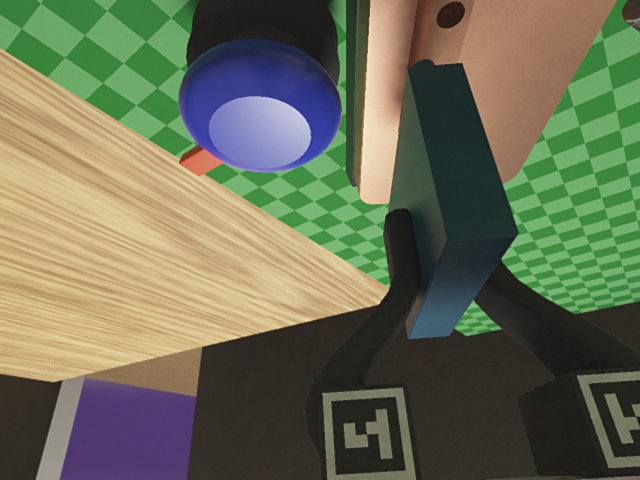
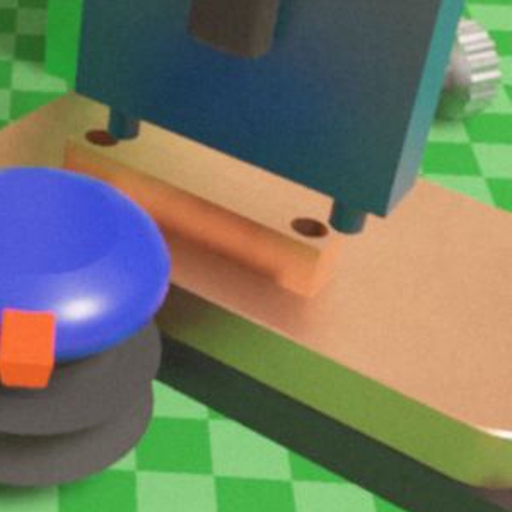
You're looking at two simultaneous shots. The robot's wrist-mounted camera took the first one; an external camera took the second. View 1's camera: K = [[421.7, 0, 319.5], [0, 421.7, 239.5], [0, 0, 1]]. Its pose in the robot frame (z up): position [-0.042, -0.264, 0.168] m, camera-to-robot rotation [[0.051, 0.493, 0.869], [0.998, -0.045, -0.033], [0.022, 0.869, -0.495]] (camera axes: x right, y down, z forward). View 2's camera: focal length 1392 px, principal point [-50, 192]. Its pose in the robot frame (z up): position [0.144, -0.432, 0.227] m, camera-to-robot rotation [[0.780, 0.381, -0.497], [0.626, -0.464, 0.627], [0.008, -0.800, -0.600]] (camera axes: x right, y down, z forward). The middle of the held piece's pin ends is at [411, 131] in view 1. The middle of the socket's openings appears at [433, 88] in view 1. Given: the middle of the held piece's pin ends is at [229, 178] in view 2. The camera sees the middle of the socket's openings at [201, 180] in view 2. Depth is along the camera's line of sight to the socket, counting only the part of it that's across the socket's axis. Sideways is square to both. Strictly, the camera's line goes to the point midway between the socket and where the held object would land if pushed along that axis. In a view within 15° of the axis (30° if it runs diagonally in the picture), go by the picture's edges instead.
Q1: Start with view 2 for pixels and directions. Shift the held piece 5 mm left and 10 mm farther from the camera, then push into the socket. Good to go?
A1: Not yet. Swing the held piece's rear end 5° farther from the camera, pivoting on its leading end. Then make that move, and push it straight in.
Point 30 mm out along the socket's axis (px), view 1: [465, 166]
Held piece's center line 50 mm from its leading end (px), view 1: [444, 280]
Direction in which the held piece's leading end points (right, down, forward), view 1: [-0.05, -0.87, 0.49]
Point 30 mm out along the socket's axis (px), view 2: [230, 39]
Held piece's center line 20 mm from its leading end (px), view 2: [246, 84]
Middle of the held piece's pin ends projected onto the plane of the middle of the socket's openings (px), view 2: [222, 212]
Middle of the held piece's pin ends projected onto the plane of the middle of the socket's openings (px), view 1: [406, 114]
